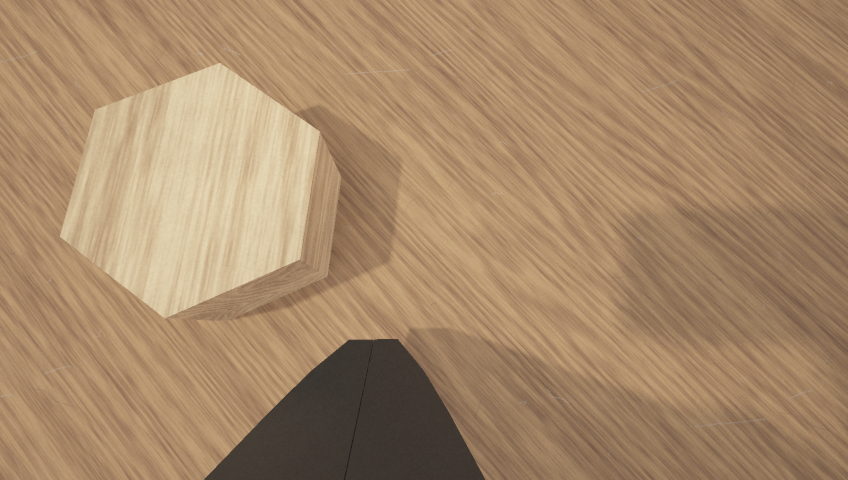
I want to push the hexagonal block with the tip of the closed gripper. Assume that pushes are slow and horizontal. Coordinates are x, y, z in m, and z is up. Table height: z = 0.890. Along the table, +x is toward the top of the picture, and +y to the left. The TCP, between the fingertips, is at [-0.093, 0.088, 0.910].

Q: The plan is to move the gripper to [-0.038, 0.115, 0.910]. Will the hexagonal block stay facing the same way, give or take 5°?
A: No.

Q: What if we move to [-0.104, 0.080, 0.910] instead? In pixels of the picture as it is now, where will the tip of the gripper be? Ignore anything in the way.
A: [404, 402]

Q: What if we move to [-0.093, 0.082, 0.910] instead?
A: [397, 358]
